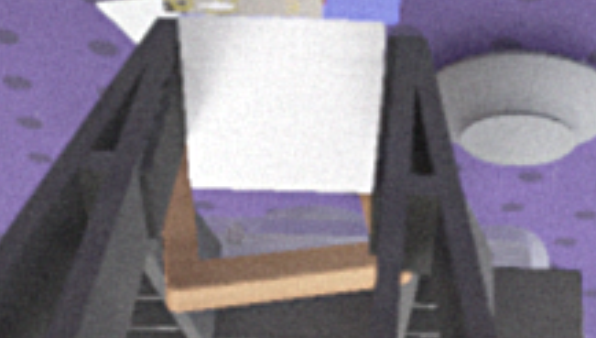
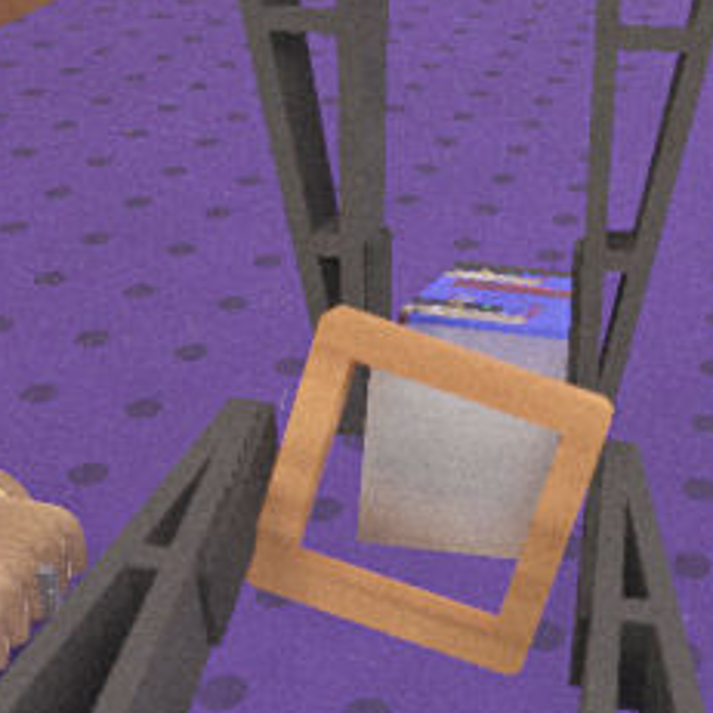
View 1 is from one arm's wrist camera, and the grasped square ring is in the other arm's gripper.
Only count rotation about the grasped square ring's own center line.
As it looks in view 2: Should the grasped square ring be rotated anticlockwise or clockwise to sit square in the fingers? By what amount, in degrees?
13° anticlockwise

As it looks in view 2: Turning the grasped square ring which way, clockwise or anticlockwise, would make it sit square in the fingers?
anticlockwise

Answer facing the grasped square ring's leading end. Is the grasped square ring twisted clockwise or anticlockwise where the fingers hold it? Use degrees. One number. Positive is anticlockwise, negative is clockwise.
13

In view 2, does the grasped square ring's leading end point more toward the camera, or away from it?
away

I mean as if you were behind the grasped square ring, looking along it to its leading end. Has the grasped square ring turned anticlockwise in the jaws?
no
